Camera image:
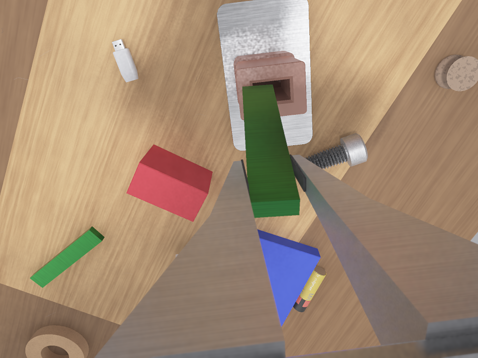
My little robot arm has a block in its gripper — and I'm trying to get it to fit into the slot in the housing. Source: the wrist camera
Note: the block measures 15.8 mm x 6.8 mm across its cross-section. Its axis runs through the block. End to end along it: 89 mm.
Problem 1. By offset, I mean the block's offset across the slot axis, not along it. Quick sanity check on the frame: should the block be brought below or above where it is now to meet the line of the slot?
Below

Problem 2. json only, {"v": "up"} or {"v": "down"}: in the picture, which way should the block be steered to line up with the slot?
{"v": "down"}

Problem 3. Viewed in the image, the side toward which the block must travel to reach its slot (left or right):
Right

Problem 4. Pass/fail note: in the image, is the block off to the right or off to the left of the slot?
Off to the left

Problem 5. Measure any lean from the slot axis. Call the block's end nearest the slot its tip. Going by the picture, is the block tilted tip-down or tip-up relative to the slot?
tip-up

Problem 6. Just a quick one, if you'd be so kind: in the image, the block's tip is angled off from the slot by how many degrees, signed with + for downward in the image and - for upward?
-15°

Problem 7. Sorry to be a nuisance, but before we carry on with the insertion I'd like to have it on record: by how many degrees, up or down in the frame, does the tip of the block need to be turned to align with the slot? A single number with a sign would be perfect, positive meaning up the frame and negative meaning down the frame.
-15°
